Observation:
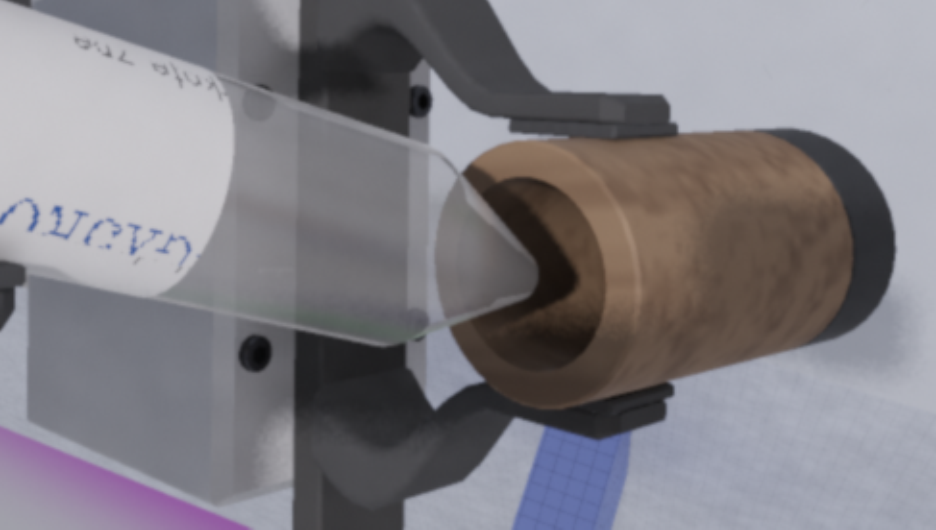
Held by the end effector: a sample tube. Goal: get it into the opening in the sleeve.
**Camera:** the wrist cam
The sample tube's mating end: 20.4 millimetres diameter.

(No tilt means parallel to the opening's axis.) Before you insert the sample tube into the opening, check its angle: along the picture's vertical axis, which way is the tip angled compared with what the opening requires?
Down

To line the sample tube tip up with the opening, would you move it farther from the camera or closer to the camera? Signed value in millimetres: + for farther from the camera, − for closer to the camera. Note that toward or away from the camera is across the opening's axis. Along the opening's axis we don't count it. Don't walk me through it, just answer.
0

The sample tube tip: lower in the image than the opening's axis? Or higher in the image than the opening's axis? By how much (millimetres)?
0 mm

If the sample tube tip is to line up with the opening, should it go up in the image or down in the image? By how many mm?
0 mm
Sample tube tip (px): (520, 276)
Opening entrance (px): (526, 273)
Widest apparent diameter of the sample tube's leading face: 48 px
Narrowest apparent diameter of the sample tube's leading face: 35 px
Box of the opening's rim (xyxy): [456, 176, 606, 371]
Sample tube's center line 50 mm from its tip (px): (121, 167)
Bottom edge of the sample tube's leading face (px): (519, 300)
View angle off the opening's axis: 41.7°
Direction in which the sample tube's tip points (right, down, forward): [0.78, 0.28, 0.56]
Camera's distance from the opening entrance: 13.9 cm
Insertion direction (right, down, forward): [0.78, 0.00, 0.62]
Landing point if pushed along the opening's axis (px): (527, 275)
